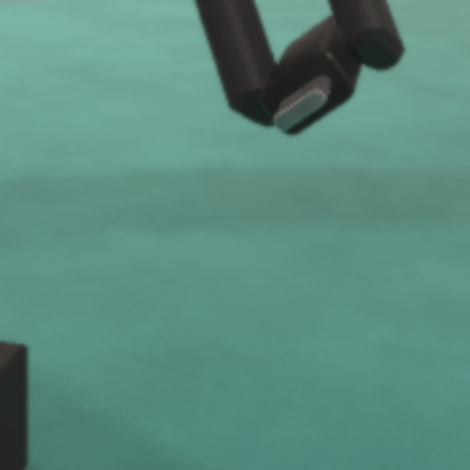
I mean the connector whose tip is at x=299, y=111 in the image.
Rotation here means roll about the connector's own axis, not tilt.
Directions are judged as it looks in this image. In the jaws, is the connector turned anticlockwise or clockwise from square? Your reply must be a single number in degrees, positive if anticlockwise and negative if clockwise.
7.6
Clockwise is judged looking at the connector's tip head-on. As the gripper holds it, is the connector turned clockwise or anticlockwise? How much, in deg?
anticlockwise, 7.6°
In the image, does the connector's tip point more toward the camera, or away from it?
toward
